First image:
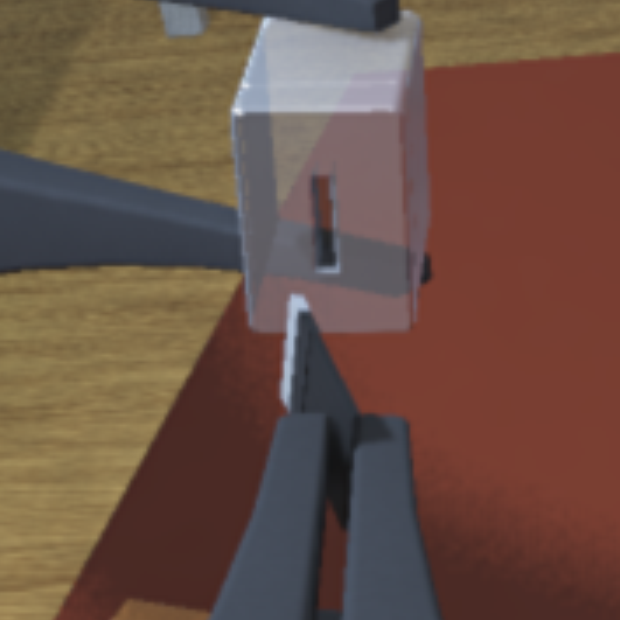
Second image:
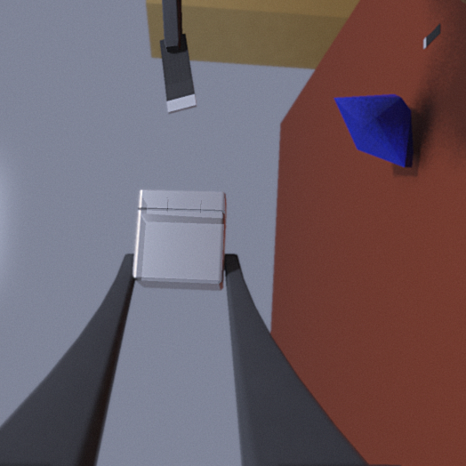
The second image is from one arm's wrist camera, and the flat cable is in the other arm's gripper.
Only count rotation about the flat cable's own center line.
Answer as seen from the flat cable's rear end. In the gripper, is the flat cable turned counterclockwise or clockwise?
clockwise
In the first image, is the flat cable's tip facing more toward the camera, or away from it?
away
